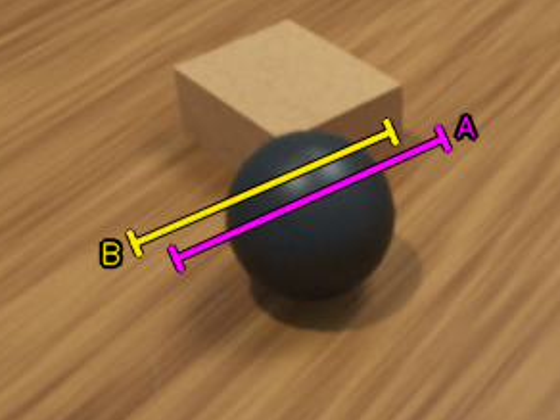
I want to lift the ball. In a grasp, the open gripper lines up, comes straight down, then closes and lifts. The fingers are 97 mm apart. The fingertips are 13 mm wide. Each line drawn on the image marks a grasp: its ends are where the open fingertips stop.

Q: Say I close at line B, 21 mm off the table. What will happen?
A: It slips out as the fingers close.
